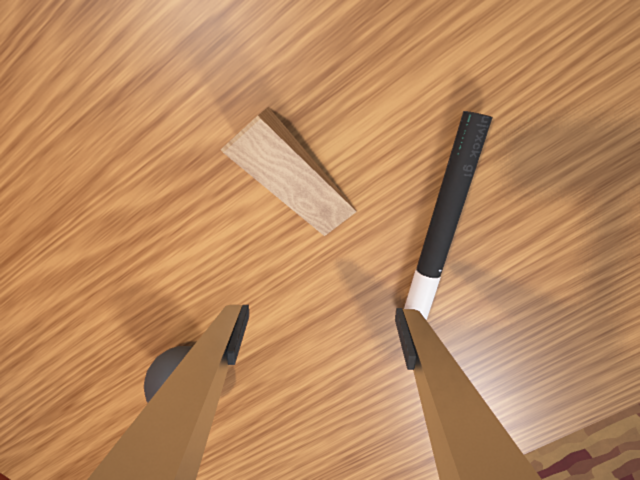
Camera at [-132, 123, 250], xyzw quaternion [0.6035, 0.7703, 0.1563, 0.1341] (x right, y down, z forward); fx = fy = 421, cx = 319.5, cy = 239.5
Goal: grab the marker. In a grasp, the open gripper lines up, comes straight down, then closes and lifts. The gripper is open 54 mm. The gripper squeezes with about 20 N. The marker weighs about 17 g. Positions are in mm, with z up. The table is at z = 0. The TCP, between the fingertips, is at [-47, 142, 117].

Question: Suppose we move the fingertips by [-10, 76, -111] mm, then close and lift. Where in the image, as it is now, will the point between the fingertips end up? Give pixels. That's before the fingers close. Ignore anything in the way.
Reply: [448, 223]

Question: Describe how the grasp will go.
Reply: It's held firmly, and lifts cleanly.
